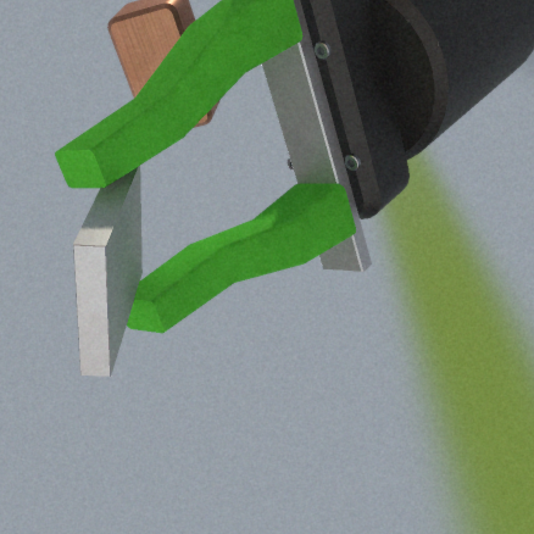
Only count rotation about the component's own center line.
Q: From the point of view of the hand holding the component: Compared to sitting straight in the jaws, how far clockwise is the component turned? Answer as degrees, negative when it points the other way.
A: -19.3
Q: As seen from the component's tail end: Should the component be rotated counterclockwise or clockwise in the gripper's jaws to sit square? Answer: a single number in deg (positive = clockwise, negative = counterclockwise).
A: 19.3
